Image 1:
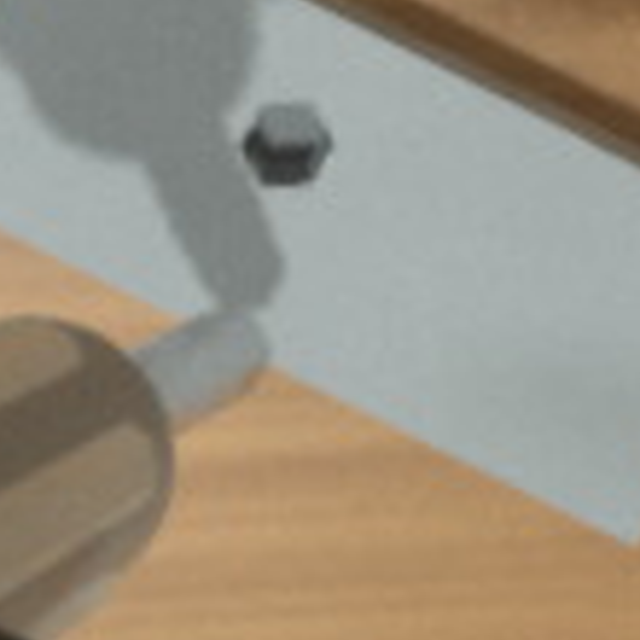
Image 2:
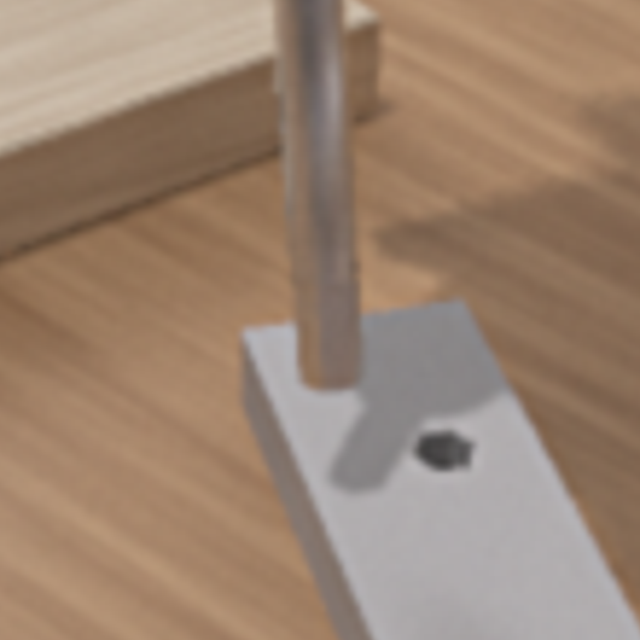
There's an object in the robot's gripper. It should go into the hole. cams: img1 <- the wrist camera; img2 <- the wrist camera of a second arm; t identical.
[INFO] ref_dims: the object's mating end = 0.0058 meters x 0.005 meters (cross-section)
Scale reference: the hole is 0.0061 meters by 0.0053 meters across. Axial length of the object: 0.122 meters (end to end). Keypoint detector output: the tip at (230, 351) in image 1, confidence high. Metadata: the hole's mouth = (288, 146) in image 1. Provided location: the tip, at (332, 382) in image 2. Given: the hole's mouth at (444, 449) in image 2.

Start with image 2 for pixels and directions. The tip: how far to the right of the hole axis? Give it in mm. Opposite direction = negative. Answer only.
-10.2
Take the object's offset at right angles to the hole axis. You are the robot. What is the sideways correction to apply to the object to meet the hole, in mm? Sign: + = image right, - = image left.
+10.2 mm
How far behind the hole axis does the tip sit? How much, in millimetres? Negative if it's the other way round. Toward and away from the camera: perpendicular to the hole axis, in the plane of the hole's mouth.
-5.1
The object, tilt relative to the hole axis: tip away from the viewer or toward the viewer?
Toward
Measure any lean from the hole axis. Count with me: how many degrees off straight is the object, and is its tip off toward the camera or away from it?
15.6 degrees, toward the camera.
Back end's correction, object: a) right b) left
a
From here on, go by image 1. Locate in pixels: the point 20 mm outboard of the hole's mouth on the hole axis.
(301, 215)
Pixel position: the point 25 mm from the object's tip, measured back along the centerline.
(133, 404)
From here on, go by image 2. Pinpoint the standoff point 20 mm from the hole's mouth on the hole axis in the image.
(456, 269)
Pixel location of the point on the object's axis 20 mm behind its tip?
(318, 157)
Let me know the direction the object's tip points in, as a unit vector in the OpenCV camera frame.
[-0.01, 0.88, 0.48]
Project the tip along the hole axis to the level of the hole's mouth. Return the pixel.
(330, 480)
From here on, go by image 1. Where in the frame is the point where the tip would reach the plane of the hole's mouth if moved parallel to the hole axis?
(226, 307)
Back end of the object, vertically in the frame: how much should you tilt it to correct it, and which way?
7.2°, down
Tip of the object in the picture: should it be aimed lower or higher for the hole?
higher
